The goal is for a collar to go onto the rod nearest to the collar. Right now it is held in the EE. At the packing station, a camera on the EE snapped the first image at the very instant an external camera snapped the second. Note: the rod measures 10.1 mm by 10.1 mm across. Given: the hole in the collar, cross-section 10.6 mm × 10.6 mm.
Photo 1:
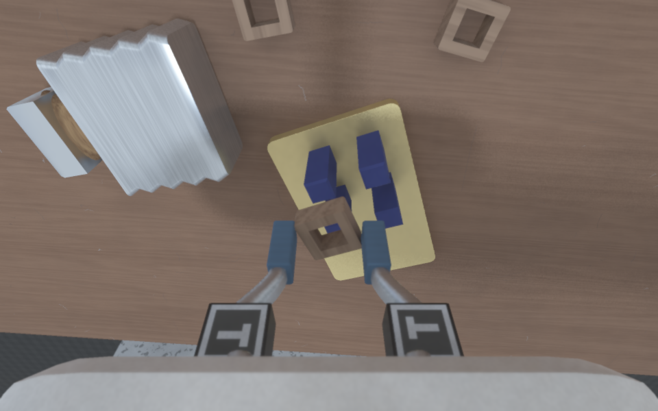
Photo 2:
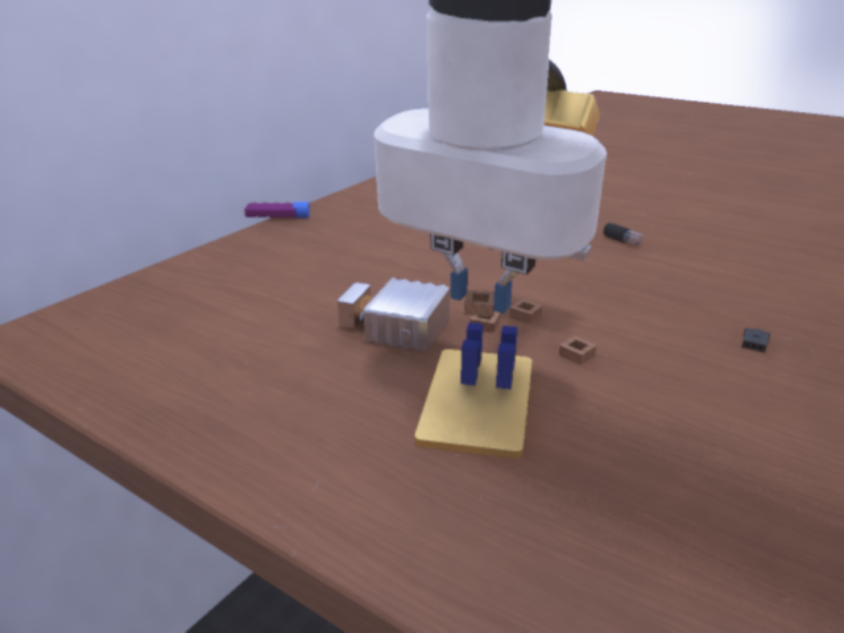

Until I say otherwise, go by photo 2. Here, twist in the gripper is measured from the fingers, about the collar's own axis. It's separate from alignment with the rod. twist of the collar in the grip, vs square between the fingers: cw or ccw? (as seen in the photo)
ccw
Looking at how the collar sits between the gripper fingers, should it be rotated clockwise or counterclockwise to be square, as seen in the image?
Clockwise
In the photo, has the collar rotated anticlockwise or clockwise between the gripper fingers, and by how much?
It has rotated 22.4° anticlockwise between the fingers.
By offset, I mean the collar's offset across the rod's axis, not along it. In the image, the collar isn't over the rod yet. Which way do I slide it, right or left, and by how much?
Left, 2.8 mm
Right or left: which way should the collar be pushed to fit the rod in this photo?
It should be pushed to the left.
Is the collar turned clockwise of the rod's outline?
No.
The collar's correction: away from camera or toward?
Away from the camera.
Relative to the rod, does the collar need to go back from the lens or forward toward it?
Back from the lens, 3.9 mm.
